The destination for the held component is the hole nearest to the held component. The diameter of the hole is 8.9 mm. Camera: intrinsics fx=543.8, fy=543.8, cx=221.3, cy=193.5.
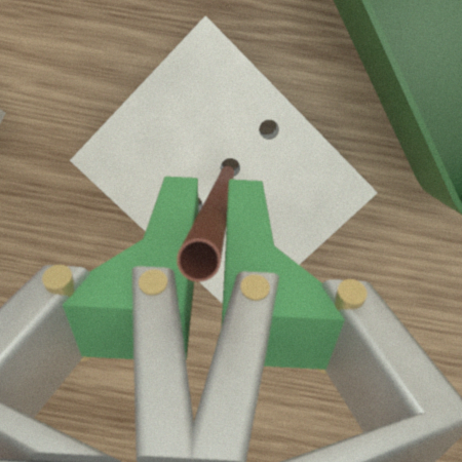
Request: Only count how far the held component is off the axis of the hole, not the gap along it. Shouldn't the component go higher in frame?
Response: Yes
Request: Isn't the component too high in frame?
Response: No
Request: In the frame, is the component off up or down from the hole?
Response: down
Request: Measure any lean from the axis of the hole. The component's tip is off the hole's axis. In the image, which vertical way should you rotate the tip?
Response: Up
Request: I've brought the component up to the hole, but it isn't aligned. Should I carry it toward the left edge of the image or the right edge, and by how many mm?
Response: The right edge, 1.2 mm
